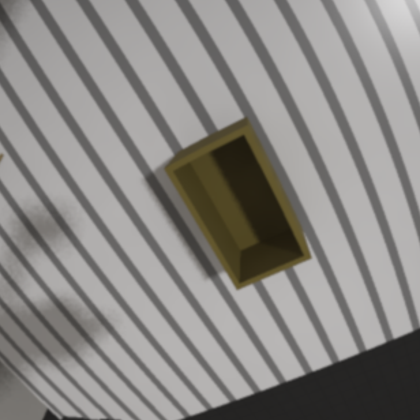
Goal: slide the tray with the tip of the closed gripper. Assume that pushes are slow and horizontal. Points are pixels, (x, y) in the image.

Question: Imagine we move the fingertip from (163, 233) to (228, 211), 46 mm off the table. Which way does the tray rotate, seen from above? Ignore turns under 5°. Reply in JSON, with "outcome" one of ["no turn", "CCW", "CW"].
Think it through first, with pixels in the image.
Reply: In the image, it goes mostly right.
The center of mass is at (242, 198). Projected to the push's height, it's at (241, 208).
The push's line passes through the center of mass.
Pushing right, through the center of mass, slides it with almost no turn.
Answer: {"outcome": "no turn"}
